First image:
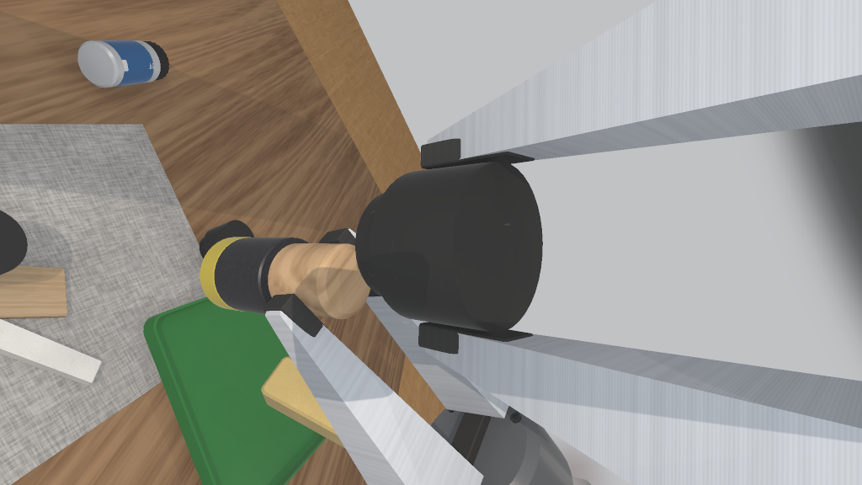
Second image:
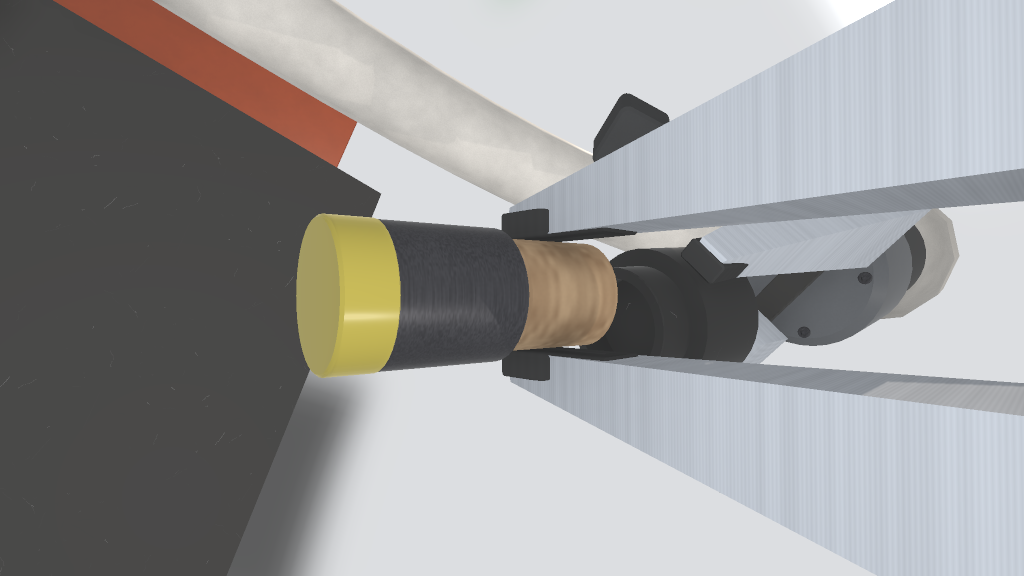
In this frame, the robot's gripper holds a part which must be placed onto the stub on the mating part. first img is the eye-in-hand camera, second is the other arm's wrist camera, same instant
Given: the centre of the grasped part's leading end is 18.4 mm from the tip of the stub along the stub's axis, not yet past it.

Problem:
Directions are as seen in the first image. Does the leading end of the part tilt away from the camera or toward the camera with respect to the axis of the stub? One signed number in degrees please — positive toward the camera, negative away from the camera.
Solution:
-5

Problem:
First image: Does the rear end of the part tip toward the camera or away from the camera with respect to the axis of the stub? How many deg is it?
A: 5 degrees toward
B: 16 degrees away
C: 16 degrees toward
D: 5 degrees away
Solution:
A

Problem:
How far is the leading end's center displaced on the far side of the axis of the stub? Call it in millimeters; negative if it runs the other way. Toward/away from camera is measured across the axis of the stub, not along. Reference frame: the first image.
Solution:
0

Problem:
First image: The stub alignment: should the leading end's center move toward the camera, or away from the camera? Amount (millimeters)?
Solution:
0 mm
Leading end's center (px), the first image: (395, 244)
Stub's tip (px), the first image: (350, 281)
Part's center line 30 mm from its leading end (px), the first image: (477, 246)
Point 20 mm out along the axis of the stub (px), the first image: (397, 285)
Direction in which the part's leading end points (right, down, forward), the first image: [-0.77, -0.01, 0.64]
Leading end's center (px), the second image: (615, 326)
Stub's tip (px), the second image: (586, 294)
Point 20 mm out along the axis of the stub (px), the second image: (641, 294)
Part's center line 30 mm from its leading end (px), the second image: (678, 315)
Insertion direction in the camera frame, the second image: [-0.82, 0.00, -0.57]
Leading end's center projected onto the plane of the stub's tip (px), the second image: (565, 328)
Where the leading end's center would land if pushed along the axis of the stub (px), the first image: (352, 244)

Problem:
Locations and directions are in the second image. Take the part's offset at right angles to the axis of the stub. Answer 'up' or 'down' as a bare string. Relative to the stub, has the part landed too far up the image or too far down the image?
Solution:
down

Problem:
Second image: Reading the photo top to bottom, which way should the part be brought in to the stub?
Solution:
Toward the top
